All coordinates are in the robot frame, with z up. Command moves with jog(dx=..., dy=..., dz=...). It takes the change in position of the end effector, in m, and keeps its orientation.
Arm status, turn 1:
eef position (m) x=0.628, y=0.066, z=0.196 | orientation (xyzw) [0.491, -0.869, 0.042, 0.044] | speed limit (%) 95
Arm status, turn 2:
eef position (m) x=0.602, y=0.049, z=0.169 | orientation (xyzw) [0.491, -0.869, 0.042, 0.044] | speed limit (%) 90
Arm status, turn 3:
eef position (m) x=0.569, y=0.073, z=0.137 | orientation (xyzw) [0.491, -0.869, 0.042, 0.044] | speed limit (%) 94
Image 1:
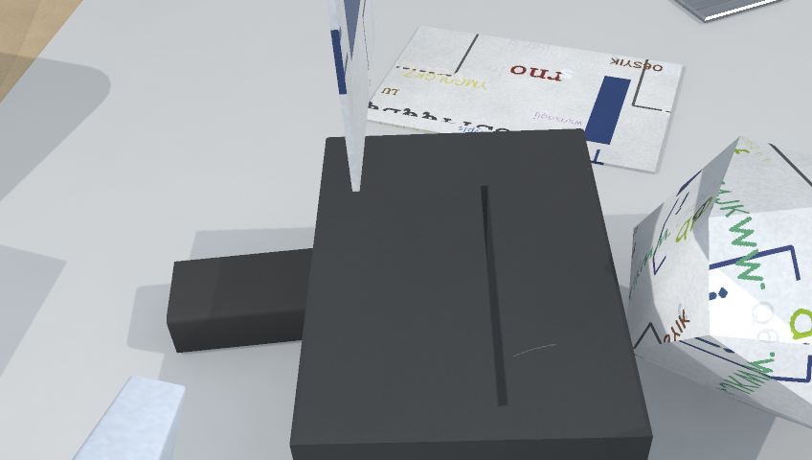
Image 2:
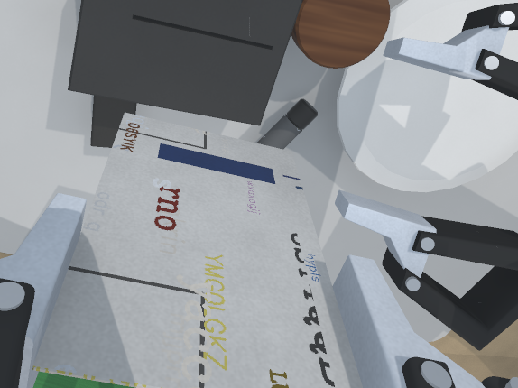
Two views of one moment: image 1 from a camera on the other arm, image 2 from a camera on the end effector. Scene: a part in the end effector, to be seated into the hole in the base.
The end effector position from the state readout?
x=0.569, y=0.073, z=0.137

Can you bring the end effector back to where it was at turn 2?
jog(dx=0.033, dy=-0.024, dz=0.032)

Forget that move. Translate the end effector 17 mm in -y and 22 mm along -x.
jog(dx=-0.022, dy=-0.017, dz=0.000)
